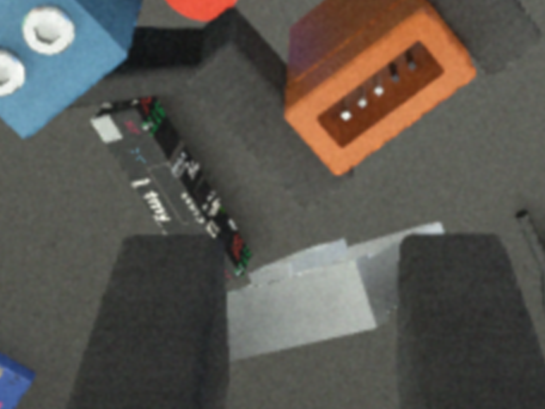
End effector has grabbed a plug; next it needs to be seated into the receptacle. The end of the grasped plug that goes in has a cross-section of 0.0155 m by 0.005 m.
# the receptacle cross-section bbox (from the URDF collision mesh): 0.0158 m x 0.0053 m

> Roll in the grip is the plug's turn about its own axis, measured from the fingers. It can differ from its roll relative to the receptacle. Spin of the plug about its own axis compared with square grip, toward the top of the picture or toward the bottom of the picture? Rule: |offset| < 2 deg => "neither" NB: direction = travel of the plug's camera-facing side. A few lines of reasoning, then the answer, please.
Across its leading end, its midline runs from (371, 239) to (388, 290)
Square in the fingers, that would run from (380, 239) to (380, 290)
So it's rolled about 22° toward the top of the picture
So: Up
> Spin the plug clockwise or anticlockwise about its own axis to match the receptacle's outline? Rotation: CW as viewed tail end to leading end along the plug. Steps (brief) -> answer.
Across its leading end, its midline runs from (371, 239) to (388, 290)
Matched to the receptacle, that would run from (367, 242) to (393, 288)
So it's rolled about 13° clockwise
So: Anticlockwise
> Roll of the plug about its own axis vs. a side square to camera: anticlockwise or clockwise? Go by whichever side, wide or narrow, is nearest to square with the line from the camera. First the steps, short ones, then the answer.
Across its leading end, its midline runs from (371, 239) to (388, 290)
Square to the camera, that would run from (368, 241) to (392, 288)
So it's rolled about 10° clockwise
So: Clockwise
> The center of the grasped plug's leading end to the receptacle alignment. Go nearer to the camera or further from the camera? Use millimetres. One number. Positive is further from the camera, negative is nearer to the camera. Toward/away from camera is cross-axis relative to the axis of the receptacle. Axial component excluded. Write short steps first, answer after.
Leading end at (380, 265), receptacle at (379, 95)
Gap along the axis ≈ 30.1 mm
Pushed straight in, it lands at (364, 142)
Its miss has a component of 43.8 px further from the camera
Scale that way ≈ 7.75 px/mm
Offset = 43.8 / 7.75 = 5.7 mm
So: -5.7
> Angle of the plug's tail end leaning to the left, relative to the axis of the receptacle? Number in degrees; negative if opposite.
30
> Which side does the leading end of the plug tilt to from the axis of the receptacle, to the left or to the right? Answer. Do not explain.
Right
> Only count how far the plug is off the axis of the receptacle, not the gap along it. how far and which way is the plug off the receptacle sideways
2.6 mm left
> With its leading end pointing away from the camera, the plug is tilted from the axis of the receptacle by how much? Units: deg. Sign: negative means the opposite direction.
18
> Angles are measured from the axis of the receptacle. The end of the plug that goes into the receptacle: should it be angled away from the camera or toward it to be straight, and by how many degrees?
Toward the camera, 18°
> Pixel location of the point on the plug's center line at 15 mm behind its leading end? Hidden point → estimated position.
(293, 308)
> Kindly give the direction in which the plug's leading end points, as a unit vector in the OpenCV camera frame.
[0.55, -0.14, 0.83]
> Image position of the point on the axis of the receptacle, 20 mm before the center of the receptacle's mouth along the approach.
(391, 164)
